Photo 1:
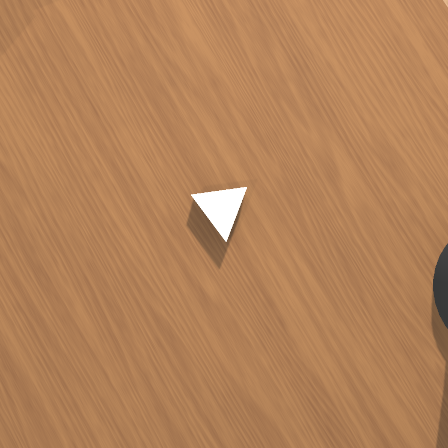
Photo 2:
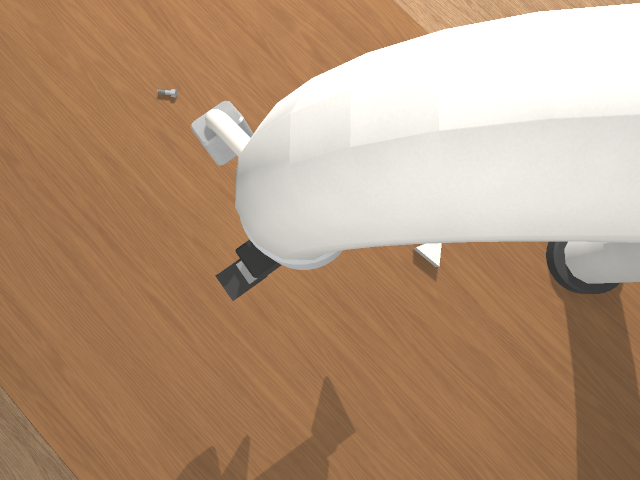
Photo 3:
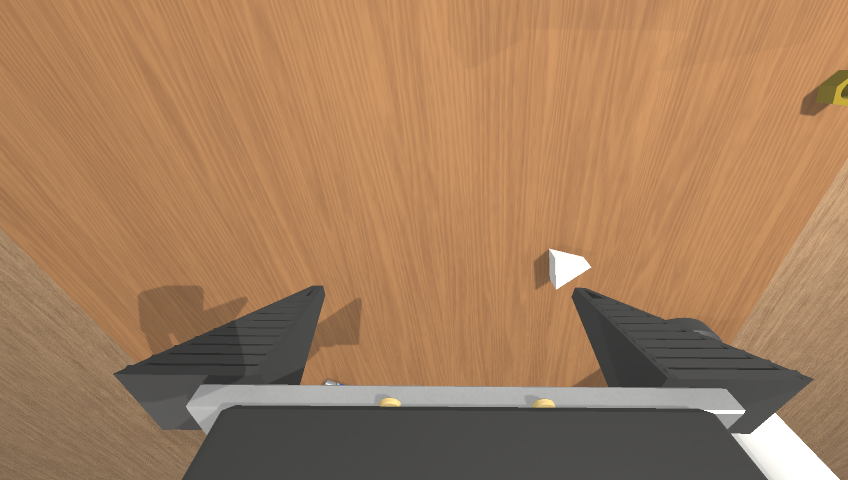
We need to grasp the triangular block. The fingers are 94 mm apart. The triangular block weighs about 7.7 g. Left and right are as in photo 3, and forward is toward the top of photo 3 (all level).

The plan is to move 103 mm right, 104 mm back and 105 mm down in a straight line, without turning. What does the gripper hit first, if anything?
Nothing
